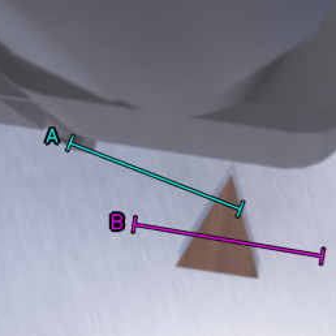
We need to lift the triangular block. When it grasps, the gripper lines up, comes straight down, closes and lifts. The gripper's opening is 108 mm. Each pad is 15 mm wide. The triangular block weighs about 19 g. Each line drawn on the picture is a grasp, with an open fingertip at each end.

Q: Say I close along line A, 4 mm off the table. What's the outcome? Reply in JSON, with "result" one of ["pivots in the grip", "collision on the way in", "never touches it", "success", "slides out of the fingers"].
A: {"result": "collision on the way in"}
